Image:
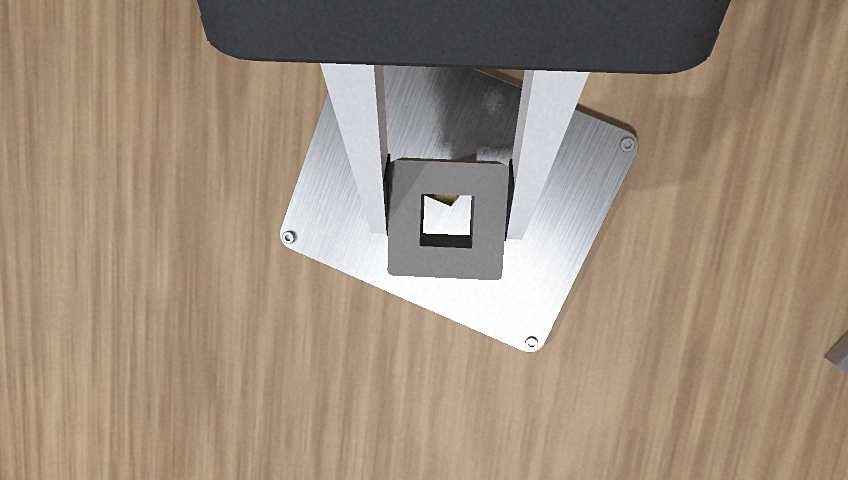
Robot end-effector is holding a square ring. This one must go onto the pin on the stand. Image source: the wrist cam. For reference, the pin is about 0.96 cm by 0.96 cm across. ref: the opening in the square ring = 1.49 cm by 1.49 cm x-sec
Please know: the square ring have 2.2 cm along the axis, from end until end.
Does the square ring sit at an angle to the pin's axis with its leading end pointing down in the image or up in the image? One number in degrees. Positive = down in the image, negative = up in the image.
0

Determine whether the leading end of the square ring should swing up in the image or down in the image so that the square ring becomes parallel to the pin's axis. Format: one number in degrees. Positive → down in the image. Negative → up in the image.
0

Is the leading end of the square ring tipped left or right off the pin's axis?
Left

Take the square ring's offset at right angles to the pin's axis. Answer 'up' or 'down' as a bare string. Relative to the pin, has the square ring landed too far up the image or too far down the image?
down

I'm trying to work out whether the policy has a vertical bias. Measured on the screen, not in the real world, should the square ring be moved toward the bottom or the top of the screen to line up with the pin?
Top

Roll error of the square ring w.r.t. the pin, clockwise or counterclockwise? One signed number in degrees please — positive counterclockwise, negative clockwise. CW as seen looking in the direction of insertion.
+20
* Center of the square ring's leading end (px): [447, 211]
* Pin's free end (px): [443, 187]
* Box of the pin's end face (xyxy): [423, 167, 462, 206]
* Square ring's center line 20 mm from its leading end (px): [446, 220]
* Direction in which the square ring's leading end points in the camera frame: [0.04, -0.18, 0.98]
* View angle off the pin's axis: 8 degrees

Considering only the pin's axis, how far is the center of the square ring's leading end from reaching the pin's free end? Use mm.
Can't tell exactly when looking along the axis: roughly 0 to 18 mm. A side view would help.
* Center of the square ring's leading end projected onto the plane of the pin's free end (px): [447, 210]
